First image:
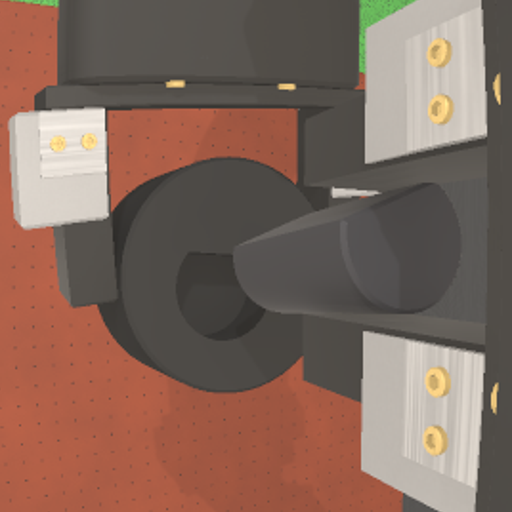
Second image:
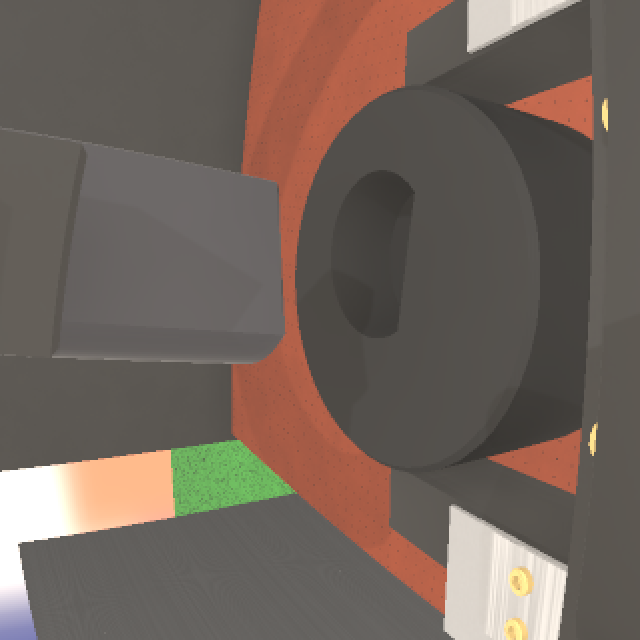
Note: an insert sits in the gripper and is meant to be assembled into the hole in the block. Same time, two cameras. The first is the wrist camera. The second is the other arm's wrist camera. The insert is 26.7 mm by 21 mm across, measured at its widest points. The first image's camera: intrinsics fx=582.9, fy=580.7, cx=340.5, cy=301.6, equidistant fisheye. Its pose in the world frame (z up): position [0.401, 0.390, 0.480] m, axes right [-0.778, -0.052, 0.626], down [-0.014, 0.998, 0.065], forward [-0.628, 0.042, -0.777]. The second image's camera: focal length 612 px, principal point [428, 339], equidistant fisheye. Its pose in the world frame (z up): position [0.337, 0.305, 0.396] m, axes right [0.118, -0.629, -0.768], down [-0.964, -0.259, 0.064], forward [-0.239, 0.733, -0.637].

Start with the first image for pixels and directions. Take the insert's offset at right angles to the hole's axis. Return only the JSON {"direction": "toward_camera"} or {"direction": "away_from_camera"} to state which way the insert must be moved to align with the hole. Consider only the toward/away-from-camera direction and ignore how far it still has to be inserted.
{"direction": "toward_camera"}
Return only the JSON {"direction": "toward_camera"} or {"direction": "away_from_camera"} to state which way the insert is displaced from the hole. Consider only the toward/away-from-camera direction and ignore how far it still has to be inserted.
{"direction": "away_from_camera"}
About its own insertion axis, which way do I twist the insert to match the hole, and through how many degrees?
Clockwise, through 26 degrees.
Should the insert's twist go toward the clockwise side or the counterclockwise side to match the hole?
clockwise
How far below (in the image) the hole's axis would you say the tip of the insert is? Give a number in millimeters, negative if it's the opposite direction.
-8.4
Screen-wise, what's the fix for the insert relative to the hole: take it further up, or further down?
Take it further down on the screen.
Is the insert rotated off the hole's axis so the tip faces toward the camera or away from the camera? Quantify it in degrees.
away, 7 degrees
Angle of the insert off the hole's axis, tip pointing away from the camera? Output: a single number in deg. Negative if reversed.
7
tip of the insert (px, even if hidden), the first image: [282, 258]
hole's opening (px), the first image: [225, 287]
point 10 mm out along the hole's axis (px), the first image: [242, 289]
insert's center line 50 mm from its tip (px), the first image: [408, 237]
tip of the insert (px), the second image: [256, 272]
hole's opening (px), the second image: [374, 254]
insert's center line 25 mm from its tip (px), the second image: [89, 252]
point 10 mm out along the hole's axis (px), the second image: [326, 252]
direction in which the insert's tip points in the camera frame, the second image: [0.70, 0.05, 0.71]
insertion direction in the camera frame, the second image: [0.77, -0.05, 0.64]
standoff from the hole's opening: 26.3 mm
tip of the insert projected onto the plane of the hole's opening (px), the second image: [401, 273]
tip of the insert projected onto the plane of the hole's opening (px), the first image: [233, 258]
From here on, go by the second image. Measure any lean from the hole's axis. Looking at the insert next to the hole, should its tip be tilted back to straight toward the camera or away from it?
Its tip should be tilted back toward the camera.
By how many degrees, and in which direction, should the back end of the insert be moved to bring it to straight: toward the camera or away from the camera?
5°, away from the camera
